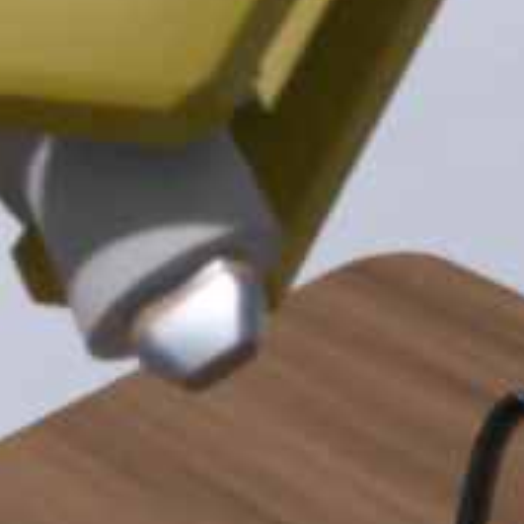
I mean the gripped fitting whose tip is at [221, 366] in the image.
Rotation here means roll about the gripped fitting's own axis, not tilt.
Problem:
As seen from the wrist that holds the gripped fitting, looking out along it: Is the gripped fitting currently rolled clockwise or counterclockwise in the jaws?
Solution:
Clockwise

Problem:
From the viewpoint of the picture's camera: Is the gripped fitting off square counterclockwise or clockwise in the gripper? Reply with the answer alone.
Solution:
Counterclockwise

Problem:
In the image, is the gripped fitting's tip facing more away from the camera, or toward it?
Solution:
Toward

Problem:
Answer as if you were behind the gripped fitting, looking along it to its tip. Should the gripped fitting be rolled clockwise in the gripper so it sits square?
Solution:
No
